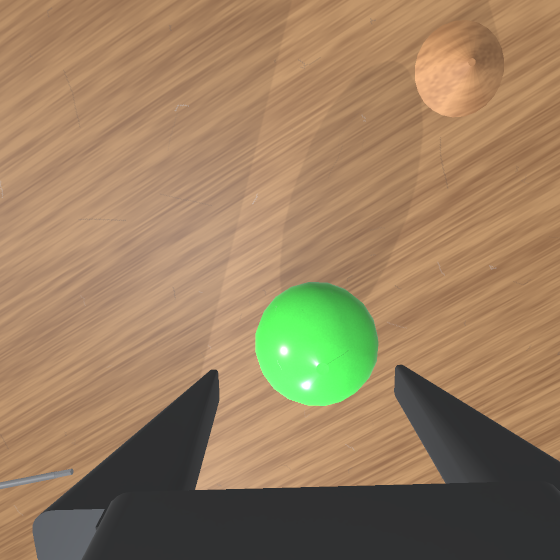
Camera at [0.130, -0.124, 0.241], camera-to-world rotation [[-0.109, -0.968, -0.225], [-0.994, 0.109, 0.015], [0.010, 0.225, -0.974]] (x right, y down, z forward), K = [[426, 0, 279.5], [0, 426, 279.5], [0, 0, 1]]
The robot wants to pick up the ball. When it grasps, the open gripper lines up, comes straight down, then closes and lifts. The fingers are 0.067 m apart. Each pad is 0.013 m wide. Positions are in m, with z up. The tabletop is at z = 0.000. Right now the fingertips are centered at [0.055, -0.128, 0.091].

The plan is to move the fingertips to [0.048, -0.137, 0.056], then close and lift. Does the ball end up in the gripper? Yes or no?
No

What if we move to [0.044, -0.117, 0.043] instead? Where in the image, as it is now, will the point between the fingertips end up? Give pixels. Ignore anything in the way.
[279, 359]

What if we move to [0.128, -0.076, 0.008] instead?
[186, 196]

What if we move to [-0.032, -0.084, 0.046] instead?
[233, 501]

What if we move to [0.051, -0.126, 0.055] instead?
[298, 353]

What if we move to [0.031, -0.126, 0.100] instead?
[308, 452]

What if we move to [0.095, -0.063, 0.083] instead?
[126, 294]

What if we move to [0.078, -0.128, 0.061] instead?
[297, 303]

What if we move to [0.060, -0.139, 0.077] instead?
[330, 351]
